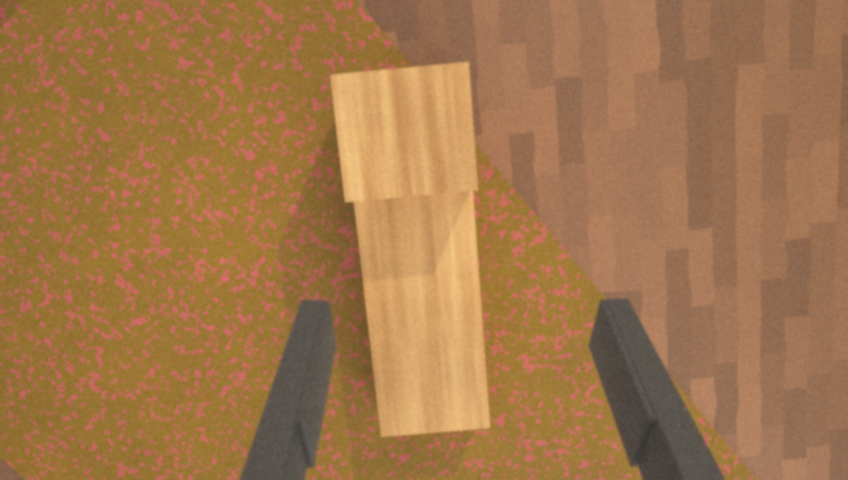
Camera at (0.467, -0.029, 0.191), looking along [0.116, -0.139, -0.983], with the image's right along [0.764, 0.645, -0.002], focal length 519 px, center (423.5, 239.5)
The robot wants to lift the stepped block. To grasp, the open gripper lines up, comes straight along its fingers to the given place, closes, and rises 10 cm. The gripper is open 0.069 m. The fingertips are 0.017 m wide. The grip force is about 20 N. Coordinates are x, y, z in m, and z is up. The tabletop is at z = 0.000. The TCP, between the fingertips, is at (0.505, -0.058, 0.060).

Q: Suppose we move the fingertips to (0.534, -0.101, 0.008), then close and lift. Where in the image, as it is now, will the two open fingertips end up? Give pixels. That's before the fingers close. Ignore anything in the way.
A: (345, 405) and (525, 405)

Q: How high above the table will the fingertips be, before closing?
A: 0.008 m

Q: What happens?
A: It's held firmly, and lifts cleanly.

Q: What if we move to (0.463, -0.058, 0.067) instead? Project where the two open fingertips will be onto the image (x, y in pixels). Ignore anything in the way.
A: (190, 225) and (474, 223)

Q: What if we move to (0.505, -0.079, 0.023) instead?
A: (312, 333) and (514, 332)
